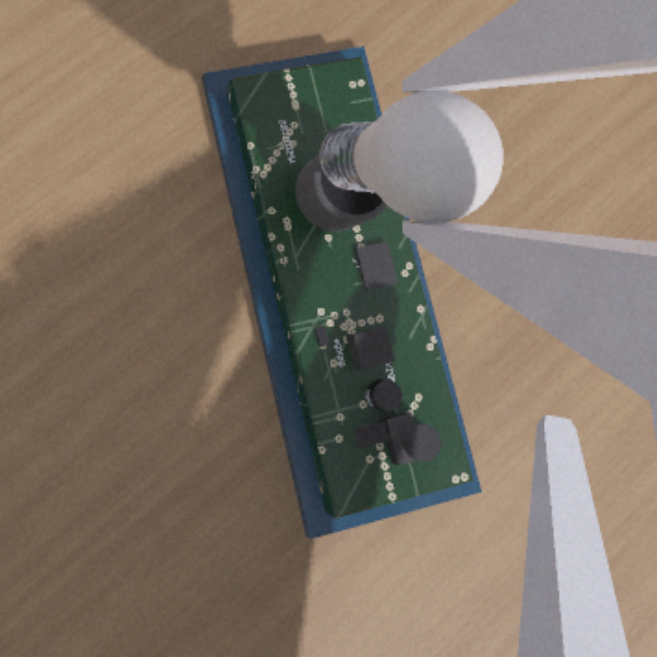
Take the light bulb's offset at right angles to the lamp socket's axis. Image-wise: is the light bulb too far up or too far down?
Too far up
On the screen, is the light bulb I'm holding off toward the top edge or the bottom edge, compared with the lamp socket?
top
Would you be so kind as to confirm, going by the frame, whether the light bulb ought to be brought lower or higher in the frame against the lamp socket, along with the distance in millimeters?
Lower, 3.6 mm
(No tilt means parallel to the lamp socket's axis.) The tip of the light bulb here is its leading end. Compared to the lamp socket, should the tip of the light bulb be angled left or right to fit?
Right.
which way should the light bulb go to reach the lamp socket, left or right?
right
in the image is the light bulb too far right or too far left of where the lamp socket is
too far left
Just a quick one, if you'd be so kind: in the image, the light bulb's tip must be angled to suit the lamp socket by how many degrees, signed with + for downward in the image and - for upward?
+12°
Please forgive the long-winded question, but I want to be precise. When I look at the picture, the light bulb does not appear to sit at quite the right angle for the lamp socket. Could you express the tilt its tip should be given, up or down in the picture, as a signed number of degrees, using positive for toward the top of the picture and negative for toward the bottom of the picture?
-12°
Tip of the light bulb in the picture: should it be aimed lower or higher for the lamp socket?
lower
